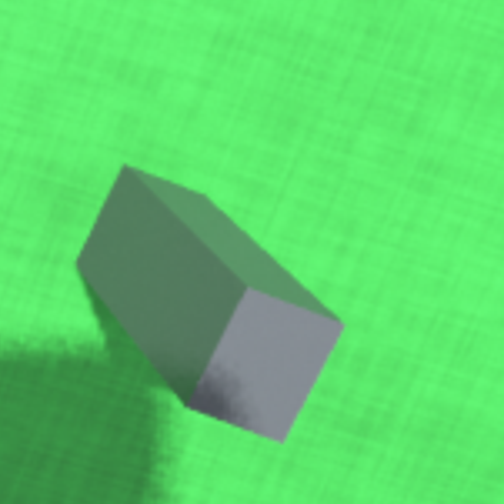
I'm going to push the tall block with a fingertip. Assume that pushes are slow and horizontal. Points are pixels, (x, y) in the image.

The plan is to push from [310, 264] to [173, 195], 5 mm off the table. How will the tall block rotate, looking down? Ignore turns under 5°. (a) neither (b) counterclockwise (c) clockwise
b
